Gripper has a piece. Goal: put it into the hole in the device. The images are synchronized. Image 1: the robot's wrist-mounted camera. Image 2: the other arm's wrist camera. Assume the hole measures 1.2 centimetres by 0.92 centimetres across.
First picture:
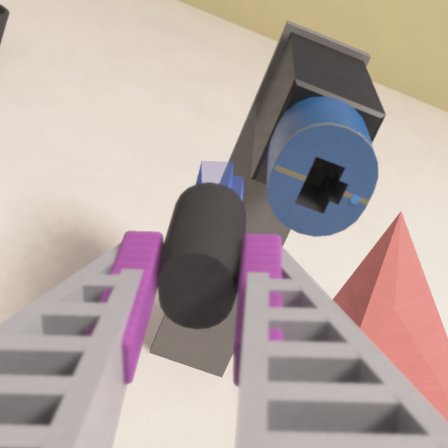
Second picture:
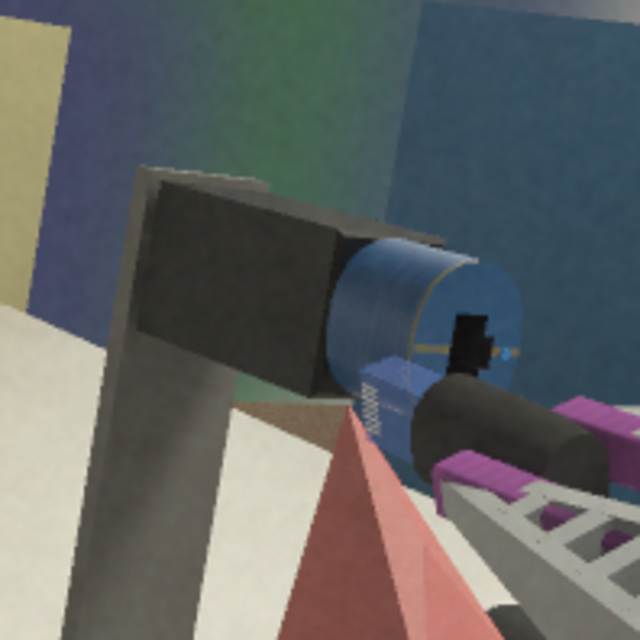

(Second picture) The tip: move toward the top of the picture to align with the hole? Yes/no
yes
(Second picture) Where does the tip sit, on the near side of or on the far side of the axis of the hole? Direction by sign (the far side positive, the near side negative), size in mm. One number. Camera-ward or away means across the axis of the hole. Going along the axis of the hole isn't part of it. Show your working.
The second picture: tip at x=379, y=397, hole at x=465, y=352
The first picture: tip at x=217, y=185, hole at x=319, y=185
Let g be the gap along the axis, d the offset away from the second picture's camera, and s the offset downward in the second picture
s ≈ 10.8 mm
In the second picture it looks -10.0 mm out along the axis: 0.71 g + 0.7 d - 0.02 s = -10.0
In the first picture it looks -21.6 mm across the axis (right is positive): 0.73 d - 0.69 s = -21.6
Solving: g = 5.3 mm, d = -19.4 mm
So: -19.4
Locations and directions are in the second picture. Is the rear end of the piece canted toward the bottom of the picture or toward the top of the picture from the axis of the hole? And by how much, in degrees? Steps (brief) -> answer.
Tip at x=379, y=397
30 mm back along its center line: x=520, y=463
If it were straight, that would be at x=523, y=452
The difference has a component of 11.7 px toward the bottom of the picture
At about 7.5 px/mm, that's 11.7 / 7.5 = 1.6 mm
Its rear end leans asin(1.6 / 30) = 3° that way, so its tip points toward the top of the picture
So: down, 3 deg
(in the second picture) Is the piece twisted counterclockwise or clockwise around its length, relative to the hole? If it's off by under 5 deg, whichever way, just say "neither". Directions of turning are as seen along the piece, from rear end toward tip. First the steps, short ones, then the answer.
Across its tip, its midline runs from x=375, y=361 to x=382, y=432
Matched to the hole, that would run from x=387, y=359 to x=371, y=435
So it's rolled about 21° counterclockwise
So: counterclockwise
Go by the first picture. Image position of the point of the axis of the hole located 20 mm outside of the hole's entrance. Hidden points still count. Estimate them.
x=325, y=225
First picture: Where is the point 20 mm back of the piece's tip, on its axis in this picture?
x=208, y=231
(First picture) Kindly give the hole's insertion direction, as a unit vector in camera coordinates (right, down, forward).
[0.01, -0.36, 0.93]
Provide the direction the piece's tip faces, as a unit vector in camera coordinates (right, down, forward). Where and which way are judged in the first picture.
[0.03, -0.40, 0.92]
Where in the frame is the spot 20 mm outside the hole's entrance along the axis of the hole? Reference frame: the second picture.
x=557, y=382
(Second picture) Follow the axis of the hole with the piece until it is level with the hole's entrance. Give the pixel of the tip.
x=354, y=388
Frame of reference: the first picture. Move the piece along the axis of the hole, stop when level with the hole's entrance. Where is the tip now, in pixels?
x=219, y=175
